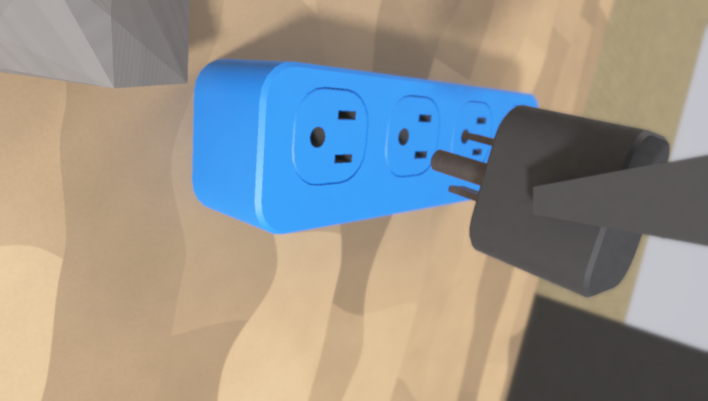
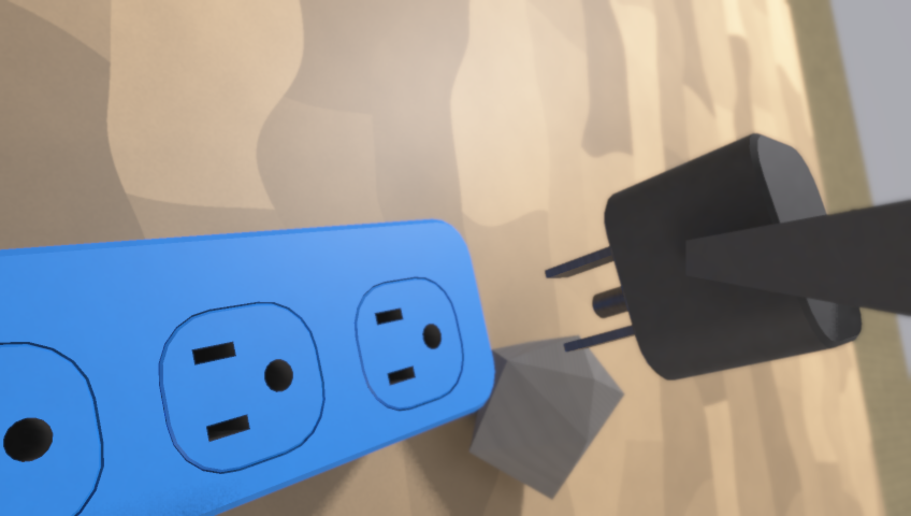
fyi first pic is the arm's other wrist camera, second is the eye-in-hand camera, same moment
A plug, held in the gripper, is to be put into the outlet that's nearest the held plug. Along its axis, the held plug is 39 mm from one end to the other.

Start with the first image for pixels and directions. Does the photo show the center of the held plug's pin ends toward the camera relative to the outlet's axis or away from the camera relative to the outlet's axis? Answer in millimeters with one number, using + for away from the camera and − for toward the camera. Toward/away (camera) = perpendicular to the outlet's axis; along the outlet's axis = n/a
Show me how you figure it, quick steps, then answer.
The first image: tip at (450, 161), outlet at (332, 137)
The second image: tip at (580, 308), outlet at (413, 341)
Let g be the gap along the axis, d the offset away from the first image's camera, and s the offset downward in the first image
s ≈ 0.7 mm
In the first image it looks 27.2 mm out along the axis: 0.71 g + 0.7 d = 27.2
In the second image it looks 30.1 mm out along the axis: 0.66 g - 0.75 d + 0.06 s = 30.1
Solving: g = 41.7 mm, d = -3.4 mm
=> -3.4

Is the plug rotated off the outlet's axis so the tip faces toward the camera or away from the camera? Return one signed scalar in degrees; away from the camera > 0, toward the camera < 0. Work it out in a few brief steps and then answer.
Tip at (450, 161)
10 mm back along its center line: (488, 172)
If it were straight, that would be at (489, 168)
The difference has a component of 0.3 px toward the camera
At about 2.2 px/mm, that's 0.3 / 2.2 = 0.1 mm
Its rear end leans asin(0.1 / 10) = 1° that way, so its tip points away from the camera
=> 1

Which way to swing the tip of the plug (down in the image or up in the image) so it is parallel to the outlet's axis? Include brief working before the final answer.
Tip at (450, 161)
10 mm back along its center line: (488, 172)
If it were straight, that would be at (489, 168)
The difference has a component of 4.8 px down in the image
At about 4.68 px/mm, that's 4.8 / 4.68 = 1.0 mm
Its rear end leans asin(1.0 / 10) = 6° that way, so its tip points up in the image
=> down

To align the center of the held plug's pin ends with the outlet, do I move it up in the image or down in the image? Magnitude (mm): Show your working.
Tip at (450, 161), outlet at (332, 137)
Gap along the axis ≈ 41.6 mm
Pushed straight in, it lands at (324, 138)
Its miss has a component of 2.4 px down in the image
Scale that way ≈ 3.55 px/mm
Offset = 2.4 / 3.55 = 0.7 mm
=> up, 0.7 mm

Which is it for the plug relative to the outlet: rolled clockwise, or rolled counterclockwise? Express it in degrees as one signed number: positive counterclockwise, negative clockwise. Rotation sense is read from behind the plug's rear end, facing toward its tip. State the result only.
-5

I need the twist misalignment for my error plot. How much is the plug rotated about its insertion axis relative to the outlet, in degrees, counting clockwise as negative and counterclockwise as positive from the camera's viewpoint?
-5°
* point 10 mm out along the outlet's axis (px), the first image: (358, 141)
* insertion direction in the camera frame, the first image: [-0.73, -0.21, 0.66]
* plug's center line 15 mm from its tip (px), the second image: (655, 285)
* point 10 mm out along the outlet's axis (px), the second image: (444, 335)
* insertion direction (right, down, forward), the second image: [-0.70, 0.21, 0.68]
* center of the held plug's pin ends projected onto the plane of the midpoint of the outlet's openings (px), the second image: (423, 337)

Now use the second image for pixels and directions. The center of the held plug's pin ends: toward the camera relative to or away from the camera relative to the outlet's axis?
away

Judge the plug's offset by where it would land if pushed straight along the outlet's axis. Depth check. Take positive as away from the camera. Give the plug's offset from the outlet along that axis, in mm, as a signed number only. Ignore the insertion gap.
+3.3
